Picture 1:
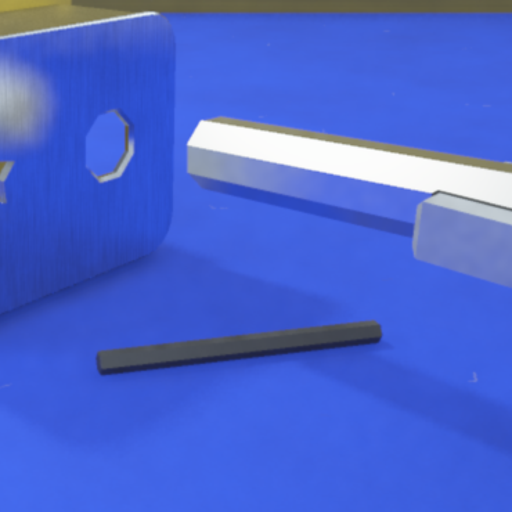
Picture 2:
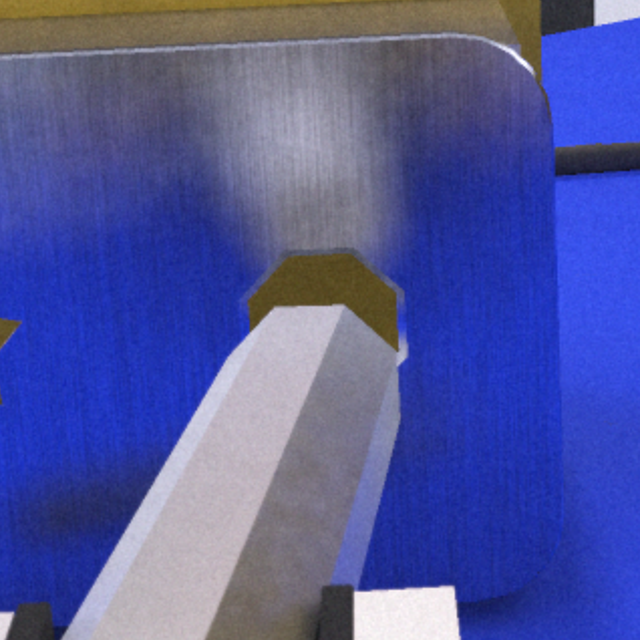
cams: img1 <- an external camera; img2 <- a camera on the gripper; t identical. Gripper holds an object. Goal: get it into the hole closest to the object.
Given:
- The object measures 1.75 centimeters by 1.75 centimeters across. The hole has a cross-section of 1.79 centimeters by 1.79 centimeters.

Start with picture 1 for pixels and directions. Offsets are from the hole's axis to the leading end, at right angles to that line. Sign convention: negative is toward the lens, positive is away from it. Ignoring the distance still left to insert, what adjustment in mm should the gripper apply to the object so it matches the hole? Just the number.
1.6
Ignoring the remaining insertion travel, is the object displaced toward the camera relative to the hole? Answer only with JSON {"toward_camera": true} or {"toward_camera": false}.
{"toward_camera": true}
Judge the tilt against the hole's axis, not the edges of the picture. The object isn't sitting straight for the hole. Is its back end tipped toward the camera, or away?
Toward
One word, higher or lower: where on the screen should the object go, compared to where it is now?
lower
